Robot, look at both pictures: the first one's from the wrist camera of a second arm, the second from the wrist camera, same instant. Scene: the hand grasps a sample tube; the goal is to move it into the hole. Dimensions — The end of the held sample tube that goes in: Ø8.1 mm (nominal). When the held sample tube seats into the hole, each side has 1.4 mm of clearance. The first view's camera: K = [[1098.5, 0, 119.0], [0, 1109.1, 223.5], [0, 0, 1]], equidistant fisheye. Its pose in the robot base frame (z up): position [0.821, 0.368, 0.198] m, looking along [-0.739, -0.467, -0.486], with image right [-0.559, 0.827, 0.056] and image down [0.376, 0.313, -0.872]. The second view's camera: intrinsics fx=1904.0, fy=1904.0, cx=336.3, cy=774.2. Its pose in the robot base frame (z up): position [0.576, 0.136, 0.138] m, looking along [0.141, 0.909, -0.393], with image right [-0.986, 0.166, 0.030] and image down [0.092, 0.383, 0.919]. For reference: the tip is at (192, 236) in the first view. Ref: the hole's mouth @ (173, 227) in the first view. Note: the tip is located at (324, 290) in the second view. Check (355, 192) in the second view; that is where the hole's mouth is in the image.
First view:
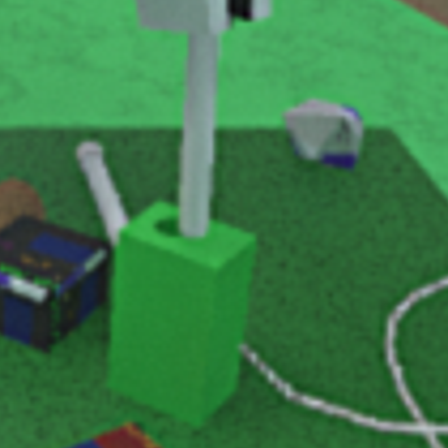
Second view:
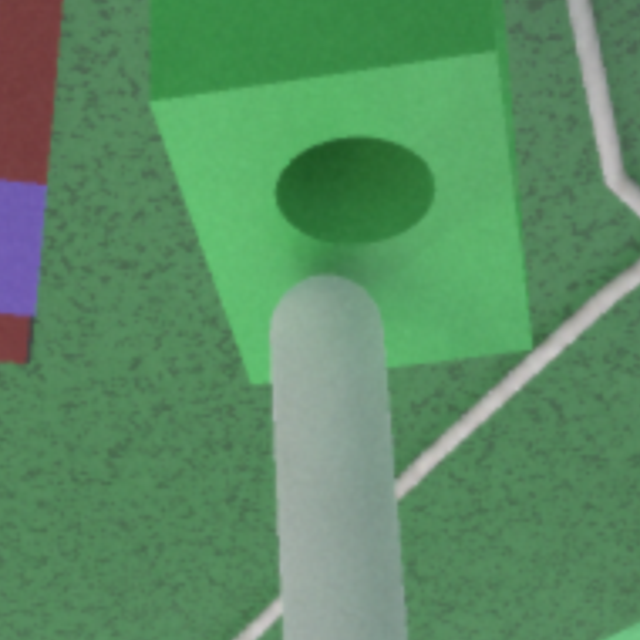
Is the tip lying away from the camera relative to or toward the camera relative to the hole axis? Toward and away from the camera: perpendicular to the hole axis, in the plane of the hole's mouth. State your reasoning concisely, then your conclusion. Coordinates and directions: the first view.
The first view: tip at (192, 236), hole at (173, 227)
The second view: tip at (324, 290), hole at (355, 192)
Let g be the gap along the axis, d the offset away from the first view's camera, and s the offset to the right in the first view
s ≈ 5.3 mm
In the first view it looks -2.1 mm out along the axis: 0.87 g + 0.49 d = -2.1
In the second view it looks -2.5 mm across the axis (right is positive): 0.81 d + 0.59 s = -2.5
Solving: g = 1.5 mm, d = -6.9 mm
Answer: toward

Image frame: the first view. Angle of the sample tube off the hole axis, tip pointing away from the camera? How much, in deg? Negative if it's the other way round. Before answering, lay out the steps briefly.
If it were straight, the sample tube would be seen about 61° from end-on
It's seen about 64° from end-on
Its rear end leans 64 - 61 = 3° away from the camera, so its tip points toward the camera
Answer: -3

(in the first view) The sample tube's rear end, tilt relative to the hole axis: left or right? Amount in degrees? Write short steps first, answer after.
Tip at (192, 236)
50 mm back along its center line: (202, 57)
If it were straight, that would be at (209, 61)
The difference has a component of 7.1 px left
At about 3.99 px/mm, that's 7.1 / 3.99 = 1.8 mm
Its rear end leans asin(1.8 / 50) = 2° that way, so its tip points right
Answer: left, 2°

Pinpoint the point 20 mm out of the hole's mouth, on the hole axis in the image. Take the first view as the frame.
(179, 161)

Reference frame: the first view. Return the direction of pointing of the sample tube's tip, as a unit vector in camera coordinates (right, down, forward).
[-0.03, 0.90, 0.44]

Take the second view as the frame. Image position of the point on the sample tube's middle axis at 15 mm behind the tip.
(334, 460)

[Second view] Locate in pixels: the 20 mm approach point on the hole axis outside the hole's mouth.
(365, 442)

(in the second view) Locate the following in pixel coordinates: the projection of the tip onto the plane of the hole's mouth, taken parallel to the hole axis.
(323, 272)

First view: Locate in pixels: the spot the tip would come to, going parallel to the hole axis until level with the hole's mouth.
(191, 241)

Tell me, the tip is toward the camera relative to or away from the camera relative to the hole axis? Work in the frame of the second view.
away

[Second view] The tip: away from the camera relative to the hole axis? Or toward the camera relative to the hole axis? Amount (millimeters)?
away, 8.4 mm
